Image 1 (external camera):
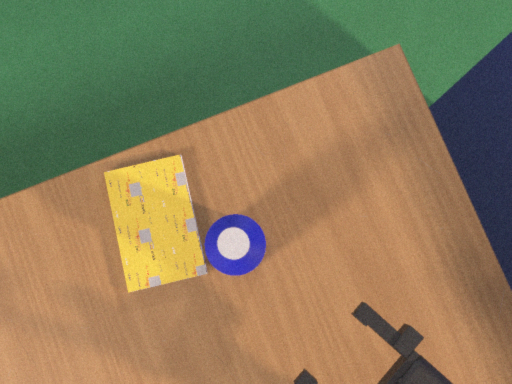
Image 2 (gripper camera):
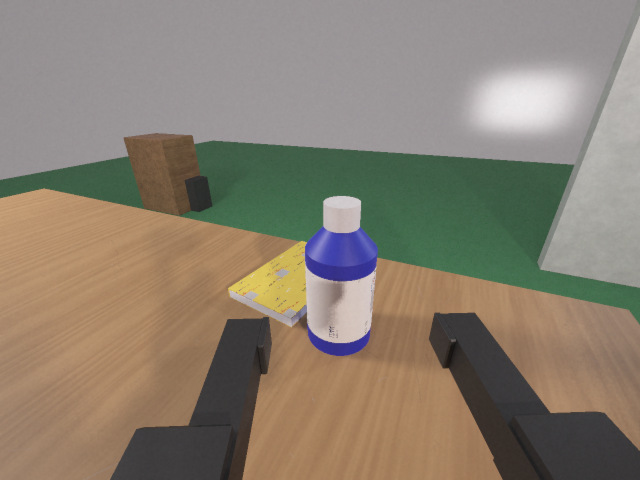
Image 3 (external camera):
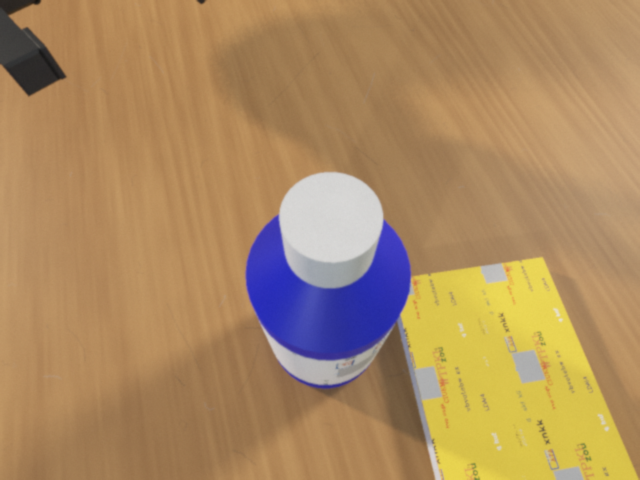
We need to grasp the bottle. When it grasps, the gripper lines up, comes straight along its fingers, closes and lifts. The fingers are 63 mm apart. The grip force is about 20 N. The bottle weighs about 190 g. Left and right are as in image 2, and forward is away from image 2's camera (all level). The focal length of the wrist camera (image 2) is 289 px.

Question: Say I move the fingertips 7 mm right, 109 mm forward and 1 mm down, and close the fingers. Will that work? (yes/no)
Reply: no

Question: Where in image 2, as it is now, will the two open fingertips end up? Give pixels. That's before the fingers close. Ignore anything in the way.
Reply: (303, 221) and (389, 220)
